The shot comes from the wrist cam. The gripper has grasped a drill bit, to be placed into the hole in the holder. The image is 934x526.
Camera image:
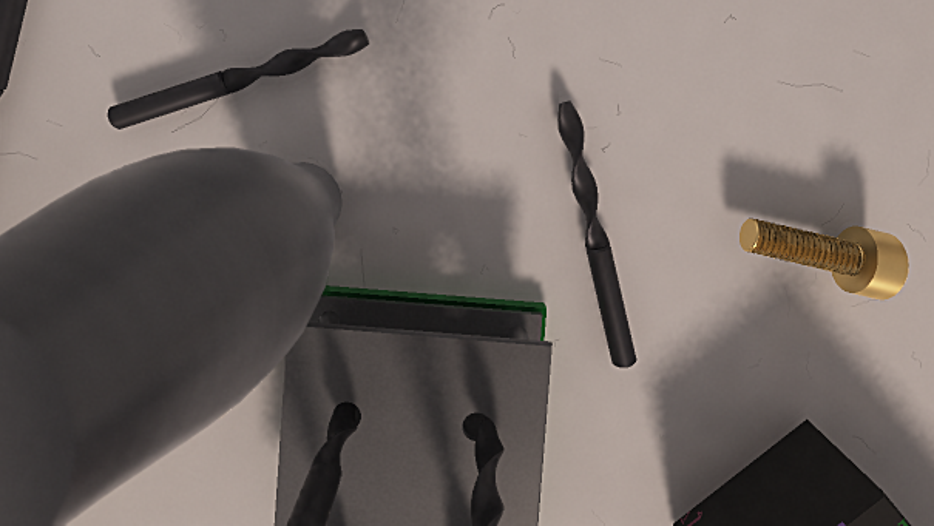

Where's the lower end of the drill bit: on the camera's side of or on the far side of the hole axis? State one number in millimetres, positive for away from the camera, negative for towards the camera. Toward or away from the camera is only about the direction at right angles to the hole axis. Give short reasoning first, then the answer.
Leading end at [490, 429], hole at [476, 427]
Gap along the axis ≈ 0.3 mm
Pushed straight in, it lands at [490, 428]
Its miss has a component of 2.1 px away from the camera
Scale that way ≈ 4.71 px/mm
Offset = 2.1 / 4.71 = 0.4 mm
=> 0.4
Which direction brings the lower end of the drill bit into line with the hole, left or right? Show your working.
Leading end at [490, 429], hole at [476, 427]
Gap along the axis ≈ 0.3 mm
Pushed straight in, it lands at [490, 428]
Its miss has a component of 13.2 px right
Scale that way ≈ 4.78 px/mm
Offset = 13.2 / 4.78 = 2.8 mm
=> left
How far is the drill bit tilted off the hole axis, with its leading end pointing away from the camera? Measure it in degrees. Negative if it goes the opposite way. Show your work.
Leading end at [490, 429]
20 mm back along its center line: [487, 505]
If it were straight, that would be at [495, 496]
The difference has a component of 8.9 px away from the camera
At about 5.65 px/mm, that's 8.9 / 5.65 = 1.6 mm
Its rear end leans asin(1.6 / 20) = 5° that way, so its leading end points towards the camera
=> -5
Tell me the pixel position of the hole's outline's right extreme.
[491, 426]
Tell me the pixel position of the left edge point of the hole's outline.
[462, 427]
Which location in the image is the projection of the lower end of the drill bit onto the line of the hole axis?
[476, 427]
